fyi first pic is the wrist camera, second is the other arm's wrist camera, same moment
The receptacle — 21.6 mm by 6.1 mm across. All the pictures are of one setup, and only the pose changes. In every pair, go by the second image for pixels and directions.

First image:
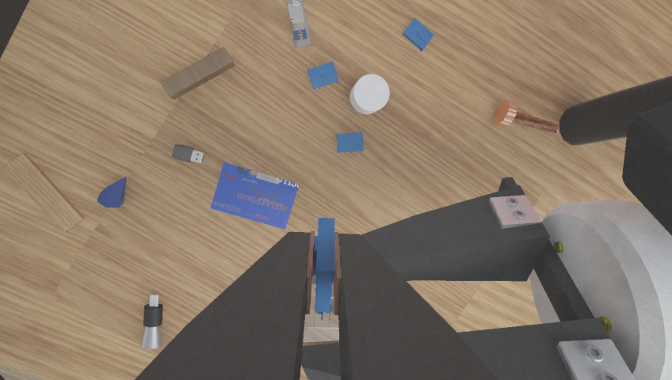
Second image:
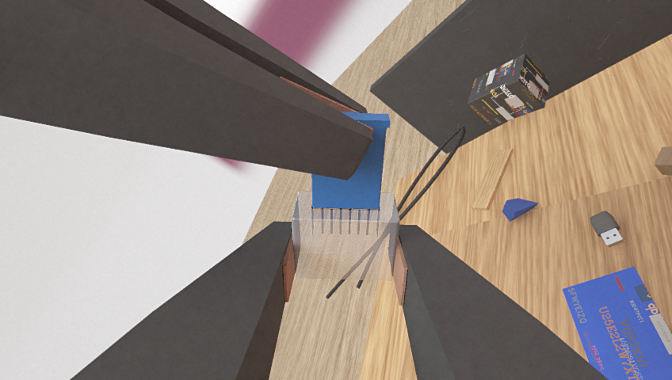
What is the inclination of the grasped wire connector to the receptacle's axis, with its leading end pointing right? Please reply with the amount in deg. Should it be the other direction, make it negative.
0
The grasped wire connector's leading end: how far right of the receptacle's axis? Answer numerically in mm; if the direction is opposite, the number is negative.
0.0
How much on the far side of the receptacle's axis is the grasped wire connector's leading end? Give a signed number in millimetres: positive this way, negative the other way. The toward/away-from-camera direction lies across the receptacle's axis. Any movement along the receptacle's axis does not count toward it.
0.0
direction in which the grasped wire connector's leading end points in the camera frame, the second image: [-0.01, 0.86, 0.51]

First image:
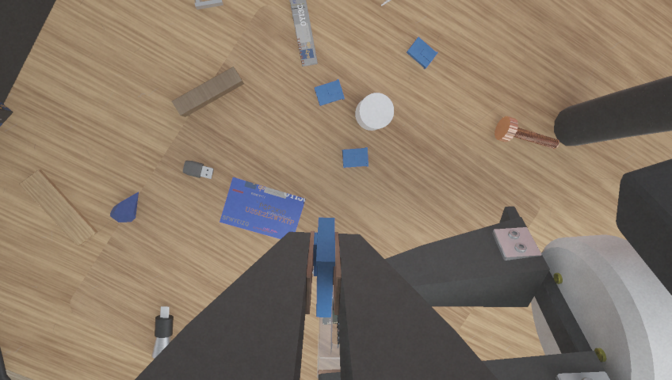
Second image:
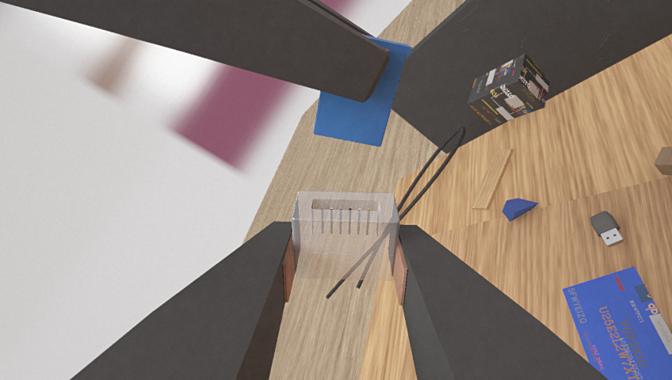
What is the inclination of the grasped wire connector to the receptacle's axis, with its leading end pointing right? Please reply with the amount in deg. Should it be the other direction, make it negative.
-10
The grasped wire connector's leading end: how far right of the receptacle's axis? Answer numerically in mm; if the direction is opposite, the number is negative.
-0.2
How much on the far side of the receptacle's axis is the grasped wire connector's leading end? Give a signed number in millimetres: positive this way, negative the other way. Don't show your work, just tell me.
7.2
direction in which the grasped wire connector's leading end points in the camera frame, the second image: [-0.19, 0.85, 0.49]

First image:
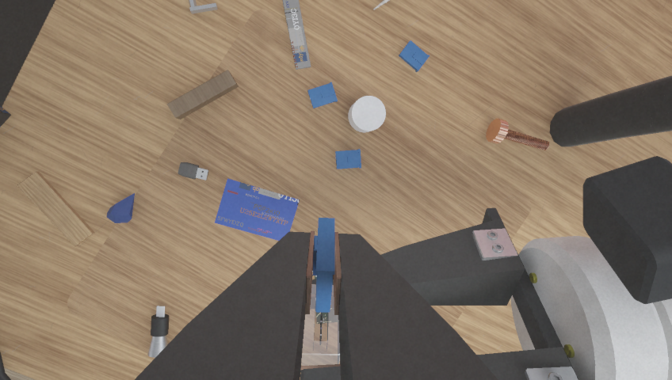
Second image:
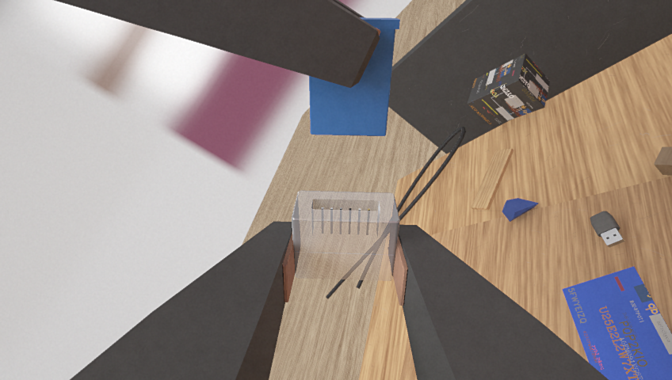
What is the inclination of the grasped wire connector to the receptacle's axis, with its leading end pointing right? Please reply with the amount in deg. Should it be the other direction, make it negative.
0
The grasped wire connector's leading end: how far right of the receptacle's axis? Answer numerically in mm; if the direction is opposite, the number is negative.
0.0
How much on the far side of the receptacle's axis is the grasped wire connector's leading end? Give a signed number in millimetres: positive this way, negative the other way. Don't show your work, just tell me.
0.0
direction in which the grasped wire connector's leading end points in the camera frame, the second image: [-0.01, 0.86, 0.50]

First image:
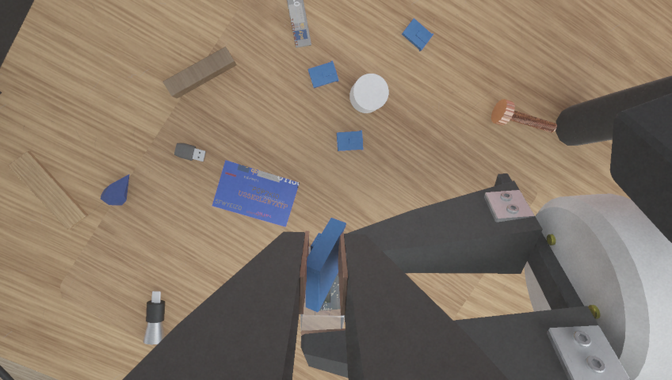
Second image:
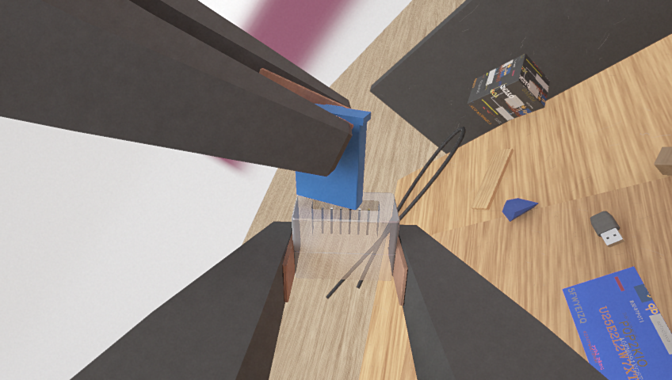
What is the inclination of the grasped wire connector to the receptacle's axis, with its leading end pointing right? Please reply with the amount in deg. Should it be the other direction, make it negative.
0
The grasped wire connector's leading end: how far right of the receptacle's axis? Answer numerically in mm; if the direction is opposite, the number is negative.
-5.4
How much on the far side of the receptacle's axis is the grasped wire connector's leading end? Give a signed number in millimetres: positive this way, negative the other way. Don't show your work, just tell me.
0.3
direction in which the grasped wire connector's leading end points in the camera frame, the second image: [-0.01, 0.86, 0.50]

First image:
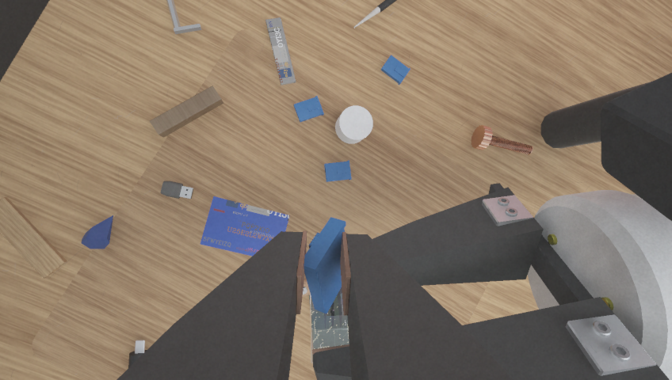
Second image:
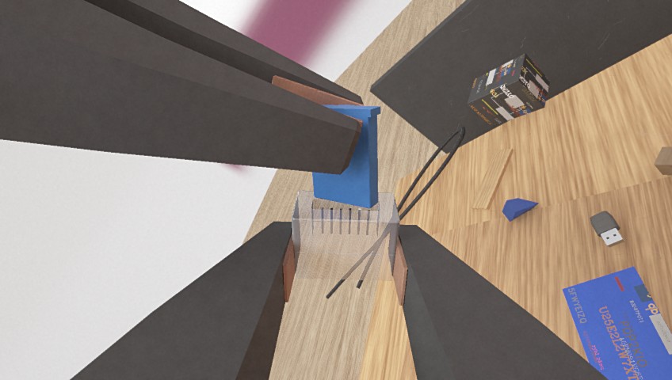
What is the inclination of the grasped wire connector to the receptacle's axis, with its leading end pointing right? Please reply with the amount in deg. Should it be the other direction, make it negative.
4
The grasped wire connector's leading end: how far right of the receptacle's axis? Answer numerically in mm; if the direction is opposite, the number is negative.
-0.2
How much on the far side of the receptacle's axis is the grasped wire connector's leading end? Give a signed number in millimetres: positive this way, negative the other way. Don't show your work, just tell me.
-0.1
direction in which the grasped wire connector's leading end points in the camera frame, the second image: [0.05, 0.93, 0.36]
